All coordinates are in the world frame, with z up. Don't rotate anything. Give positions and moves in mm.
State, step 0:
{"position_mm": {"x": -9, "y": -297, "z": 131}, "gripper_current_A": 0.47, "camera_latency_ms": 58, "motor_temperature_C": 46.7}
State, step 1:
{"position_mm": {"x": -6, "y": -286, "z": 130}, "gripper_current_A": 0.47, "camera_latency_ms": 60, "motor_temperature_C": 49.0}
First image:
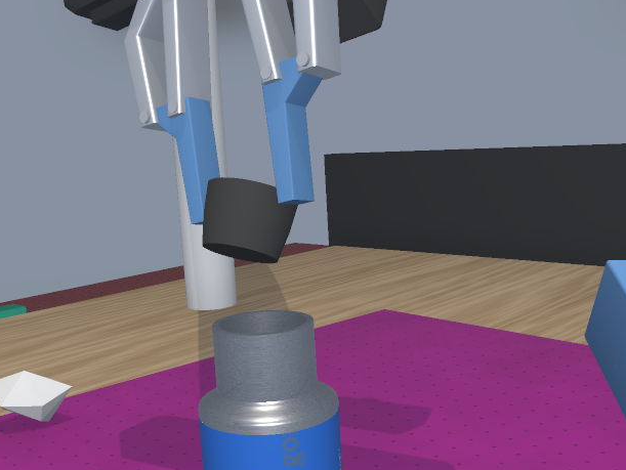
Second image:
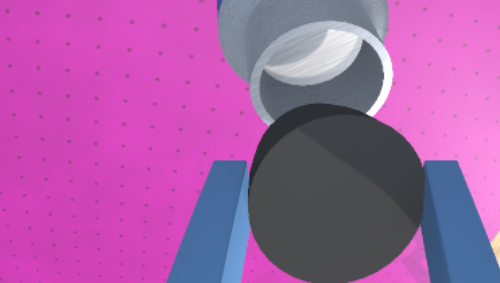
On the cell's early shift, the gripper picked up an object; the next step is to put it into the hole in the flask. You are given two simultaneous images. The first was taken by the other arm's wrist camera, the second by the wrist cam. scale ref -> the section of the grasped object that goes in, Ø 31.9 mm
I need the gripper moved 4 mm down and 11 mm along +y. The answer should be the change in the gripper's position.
{"x": 0, "y": 11, "z": -4}

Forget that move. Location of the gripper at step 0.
{"x": -9, "y": -297, "z": 131}

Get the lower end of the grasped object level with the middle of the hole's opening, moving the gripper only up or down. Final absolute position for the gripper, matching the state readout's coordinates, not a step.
{"x": -6, "y": -286, "z": 105}
